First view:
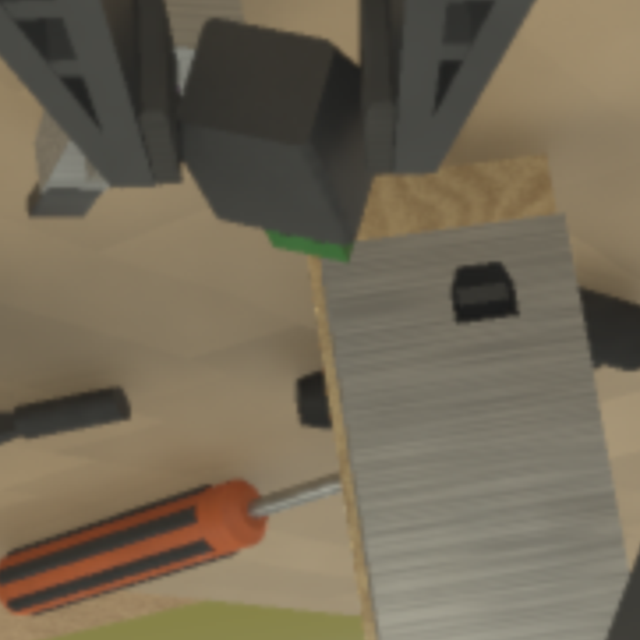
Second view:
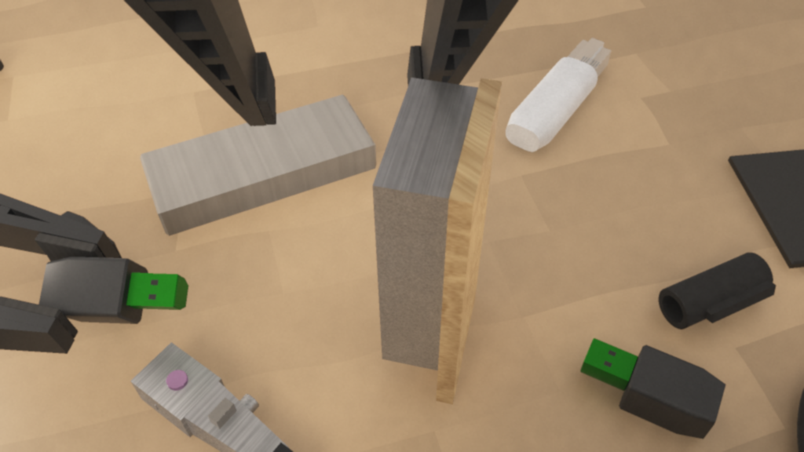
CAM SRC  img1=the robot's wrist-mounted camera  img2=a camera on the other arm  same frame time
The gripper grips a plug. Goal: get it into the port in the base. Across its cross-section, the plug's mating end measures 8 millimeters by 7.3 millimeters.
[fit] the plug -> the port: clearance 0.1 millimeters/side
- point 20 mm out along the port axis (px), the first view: (494, 240)
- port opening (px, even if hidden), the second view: (400, 275)
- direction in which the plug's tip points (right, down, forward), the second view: [0.99, 0.02, -0.11]
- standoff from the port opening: 49.5 mm
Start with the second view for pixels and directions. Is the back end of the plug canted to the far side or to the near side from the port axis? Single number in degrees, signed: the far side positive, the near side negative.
-2
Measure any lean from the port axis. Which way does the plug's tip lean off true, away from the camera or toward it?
Away
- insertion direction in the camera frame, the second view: [0.97, 0.17, -0.15]
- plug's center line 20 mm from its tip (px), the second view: (103, 290)
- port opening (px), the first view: (482, 291)
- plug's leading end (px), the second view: (182, 293)
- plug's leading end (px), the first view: (320, 223)
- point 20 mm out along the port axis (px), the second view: (325, 261)
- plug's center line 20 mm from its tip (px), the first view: (283, 143)
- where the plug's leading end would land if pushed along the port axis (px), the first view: (326, 354)
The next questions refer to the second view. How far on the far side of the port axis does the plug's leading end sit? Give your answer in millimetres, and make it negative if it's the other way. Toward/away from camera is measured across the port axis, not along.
-15.7
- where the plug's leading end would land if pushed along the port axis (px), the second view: (379, 333)
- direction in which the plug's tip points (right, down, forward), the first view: [0.12, 0.25, 0.96]
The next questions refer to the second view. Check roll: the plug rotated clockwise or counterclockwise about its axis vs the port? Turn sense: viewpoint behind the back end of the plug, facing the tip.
clockwise
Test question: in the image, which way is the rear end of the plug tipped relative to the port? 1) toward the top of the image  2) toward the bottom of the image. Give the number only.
2
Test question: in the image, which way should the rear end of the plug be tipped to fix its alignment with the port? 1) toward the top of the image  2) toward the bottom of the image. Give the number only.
1
